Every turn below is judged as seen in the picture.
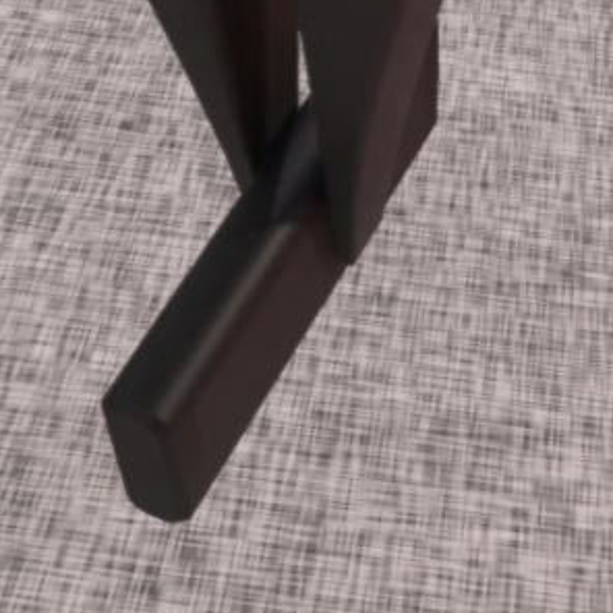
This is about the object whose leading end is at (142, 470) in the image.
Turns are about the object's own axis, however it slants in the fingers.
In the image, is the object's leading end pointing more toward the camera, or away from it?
toward
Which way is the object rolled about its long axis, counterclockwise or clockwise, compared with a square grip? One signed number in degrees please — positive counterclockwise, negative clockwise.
1
